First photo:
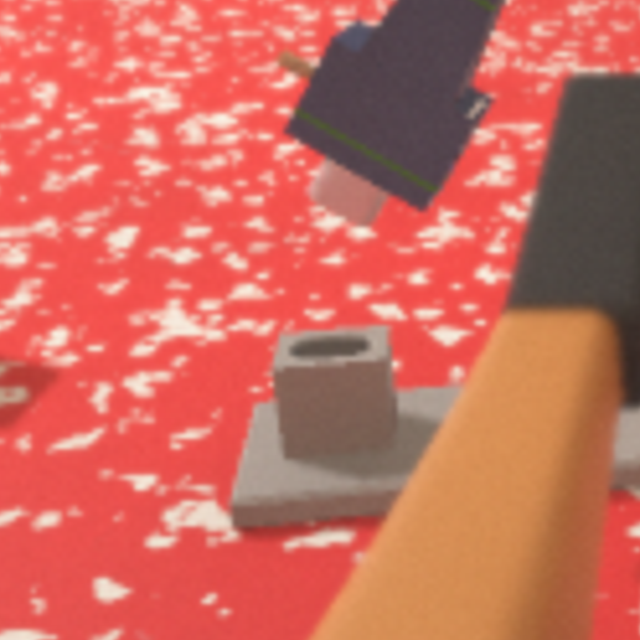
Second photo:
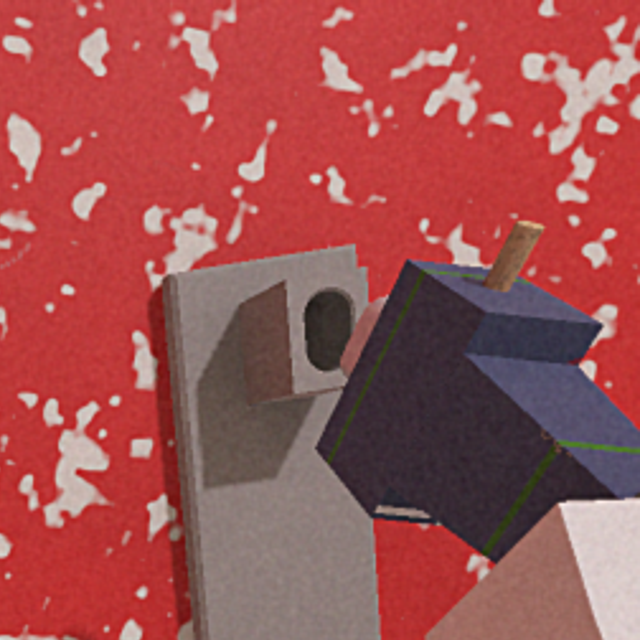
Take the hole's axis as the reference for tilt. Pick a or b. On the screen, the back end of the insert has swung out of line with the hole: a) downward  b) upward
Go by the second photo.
a
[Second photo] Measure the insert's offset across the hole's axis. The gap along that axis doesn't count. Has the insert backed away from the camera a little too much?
No
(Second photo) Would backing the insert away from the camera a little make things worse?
No
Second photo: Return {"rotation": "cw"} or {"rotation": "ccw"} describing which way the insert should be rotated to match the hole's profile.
{"rotation": "ccw"}
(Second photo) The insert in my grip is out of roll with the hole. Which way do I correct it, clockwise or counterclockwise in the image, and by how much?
Counterclockwise, by 15°.
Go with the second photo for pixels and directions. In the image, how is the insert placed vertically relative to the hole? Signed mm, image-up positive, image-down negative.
-2.7 mm
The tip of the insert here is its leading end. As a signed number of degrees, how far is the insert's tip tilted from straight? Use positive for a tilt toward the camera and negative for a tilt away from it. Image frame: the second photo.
-13°
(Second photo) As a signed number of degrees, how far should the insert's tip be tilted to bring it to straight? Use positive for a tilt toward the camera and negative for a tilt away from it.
+13°
